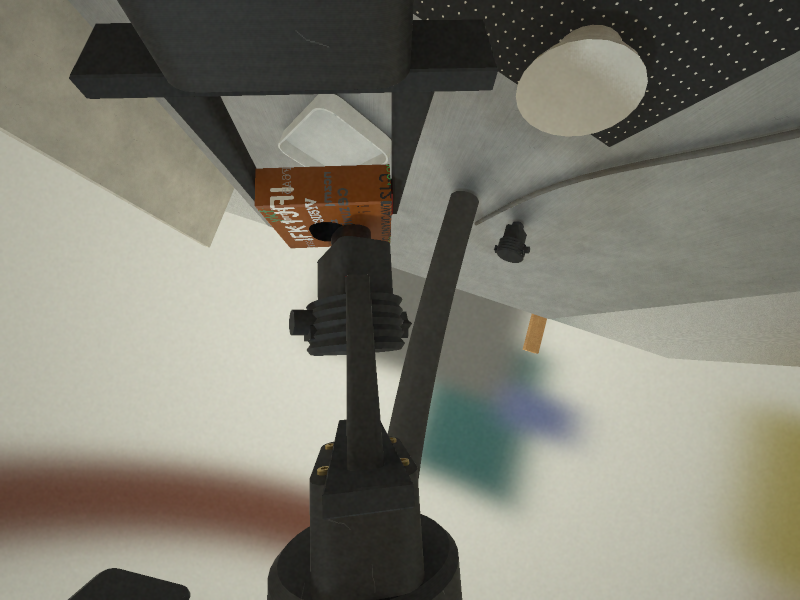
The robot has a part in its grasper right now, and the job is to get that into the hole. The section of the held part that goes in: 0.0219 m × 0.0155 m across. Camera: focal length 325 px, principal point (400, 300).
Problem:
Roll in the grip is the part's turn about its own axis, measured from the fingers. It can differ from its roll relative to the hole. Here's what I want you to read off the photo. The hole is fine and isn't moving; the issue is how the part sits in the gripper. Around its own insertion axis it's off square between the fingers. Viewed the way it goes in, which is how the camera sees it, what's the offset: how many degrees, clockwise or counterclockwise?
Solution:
21.0 degrees clockwise
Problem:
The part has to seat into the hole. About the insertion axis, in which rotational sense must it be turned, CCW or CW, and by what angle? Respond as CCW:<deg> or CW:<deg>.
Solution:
CCW:27.1
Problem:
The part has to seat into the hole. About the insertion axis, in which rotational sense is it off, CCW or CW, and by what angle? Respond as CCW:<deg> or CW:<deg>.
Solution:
CW:27.1
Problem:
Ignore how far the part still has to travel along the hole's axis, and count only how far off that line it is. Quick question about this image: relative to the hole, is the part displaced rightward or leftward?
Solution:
It's displaced rightward.
